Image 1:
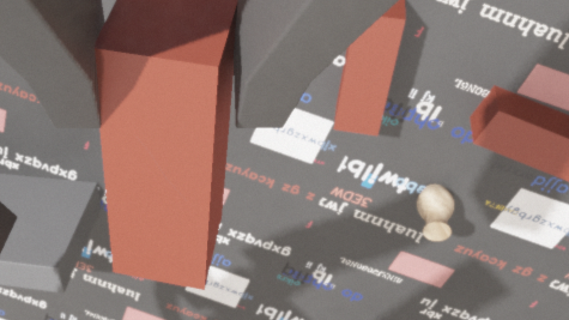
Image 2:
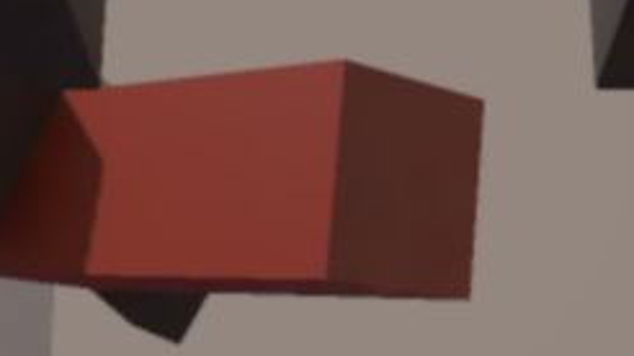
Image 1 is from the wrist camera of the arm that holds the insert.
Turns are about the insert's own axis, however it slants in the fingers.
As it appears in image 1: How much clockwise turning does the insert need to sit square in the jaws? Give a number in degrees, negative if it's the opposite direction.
-13
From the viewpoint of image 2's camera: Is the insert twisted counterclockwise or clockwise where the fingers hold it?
counterclockwise
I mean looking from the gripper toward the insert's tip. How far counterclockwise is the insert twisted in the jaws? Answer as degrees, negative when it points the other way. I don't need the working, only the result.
-13
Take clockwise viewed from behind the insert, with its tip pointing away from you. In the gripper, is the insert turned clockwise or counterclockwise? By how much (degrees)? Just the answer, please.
clockwise, 13 degrees
